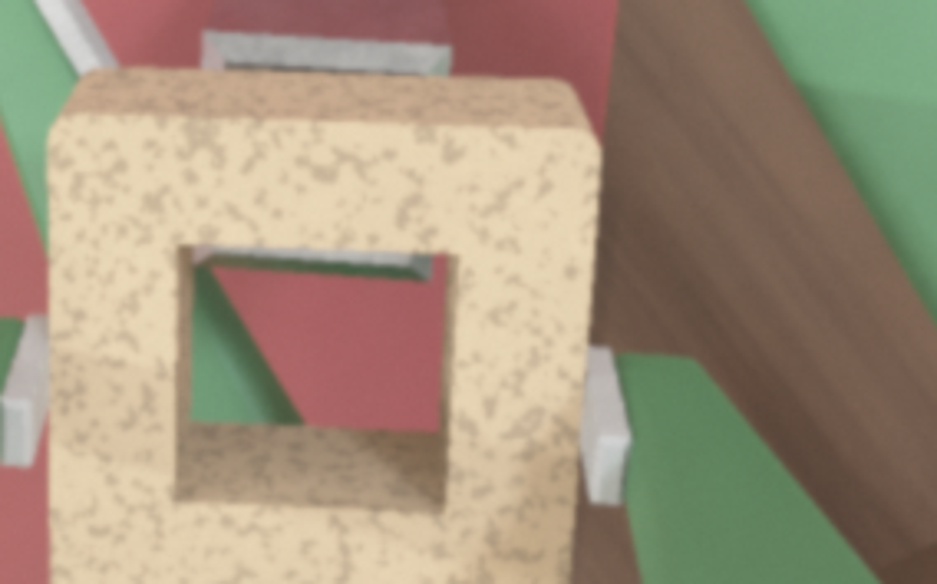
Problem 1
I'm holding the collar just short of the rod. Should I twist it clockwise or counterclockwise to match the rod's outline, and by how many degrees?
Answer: Clockwise, 2.0 degrees.
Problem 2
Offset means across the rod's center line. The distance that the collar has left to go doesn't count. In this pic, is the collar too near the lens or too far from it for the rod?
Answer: Too far
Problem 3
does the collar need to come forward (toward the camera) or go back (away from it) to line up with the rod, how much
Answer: forward, 12.0 mm
